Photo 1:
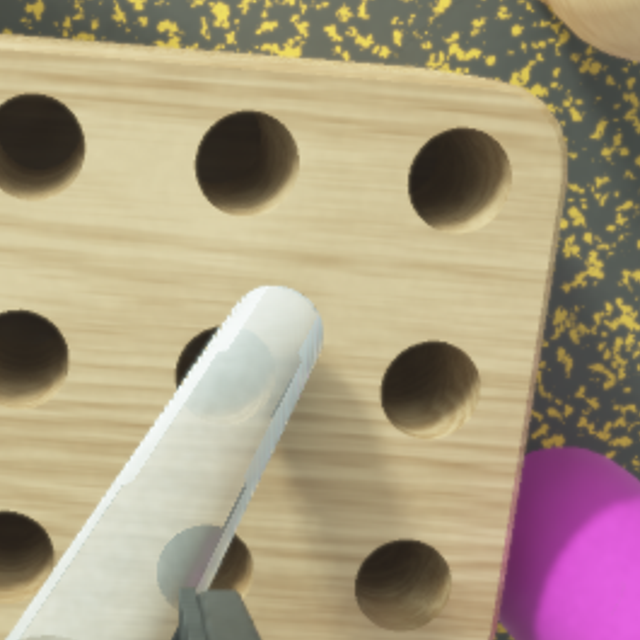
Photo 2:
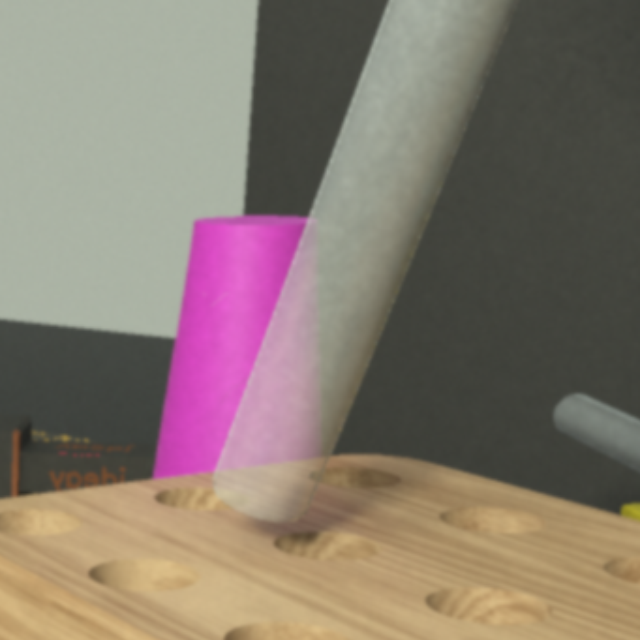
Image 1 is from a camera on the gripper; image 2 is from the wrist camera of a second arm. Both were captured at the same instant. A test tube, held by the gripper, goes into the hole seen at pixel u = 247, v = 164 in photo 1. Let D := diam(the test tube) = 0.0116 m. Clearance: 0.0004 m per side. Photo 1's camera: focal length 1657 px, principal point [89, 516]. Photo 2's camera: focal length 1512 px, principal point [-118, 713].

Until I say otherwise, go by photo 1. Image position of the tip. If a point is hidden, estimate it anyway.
[276, 331]
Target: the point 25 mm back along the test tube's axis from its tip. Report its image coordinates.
[237, 399]
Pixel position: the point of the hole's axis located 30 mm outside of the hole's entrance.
[277, 190]
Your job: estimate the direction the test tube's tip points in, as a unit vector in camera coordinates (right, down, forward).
[0.27, -0.39, 0.88]
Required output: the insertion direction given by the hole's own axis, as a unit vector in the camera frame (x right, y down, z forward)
[-0.01, -0.29, 0.96]
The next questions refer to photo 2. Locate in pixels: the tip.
[257, 501]
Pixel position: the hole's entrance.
[144, 574]
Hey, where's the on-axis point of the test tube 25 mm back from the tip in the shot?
[337, 296]
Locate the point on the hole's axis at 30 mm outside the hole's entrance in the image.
[158, 297]
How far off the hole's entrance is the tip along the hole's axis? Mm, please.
5.0 mm
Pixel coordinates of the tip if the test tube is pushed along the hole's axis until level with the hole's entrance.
[253, 542]
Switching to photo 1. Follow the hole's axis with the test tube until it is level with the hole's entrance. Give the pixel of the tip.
[271, 323]
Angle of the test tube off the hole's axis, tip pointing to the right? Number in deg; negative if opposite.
16
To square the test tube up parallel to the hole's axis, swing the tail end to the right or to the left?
right
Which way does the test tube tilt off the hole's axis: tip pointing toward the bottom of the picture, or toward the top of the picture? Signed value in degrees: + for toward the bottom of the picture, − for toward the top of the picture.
-7
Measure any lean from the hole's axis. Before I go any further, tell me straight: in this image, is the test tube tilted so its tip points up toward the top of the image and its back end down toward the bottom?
Yes
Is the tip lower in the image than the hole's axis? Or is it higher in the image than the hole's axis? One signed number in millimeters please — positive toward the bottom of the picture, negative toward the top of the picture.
18.9
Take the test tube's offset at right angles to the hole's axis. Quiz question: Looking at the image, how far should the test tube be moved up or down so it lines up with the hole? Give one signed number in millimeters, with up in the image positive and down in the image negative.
+18.9 mm
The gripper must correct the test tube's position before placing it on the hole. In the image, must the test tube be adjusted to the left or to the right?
To the left
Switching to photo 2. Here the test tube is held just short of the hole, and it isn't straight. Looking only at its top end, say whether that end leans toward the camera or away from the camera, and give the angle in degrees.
Toward the camera, 8°
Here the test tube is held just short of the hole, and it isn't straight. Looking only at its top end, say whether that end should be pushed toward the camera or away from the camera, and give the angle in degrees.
Away from the camera, 8°
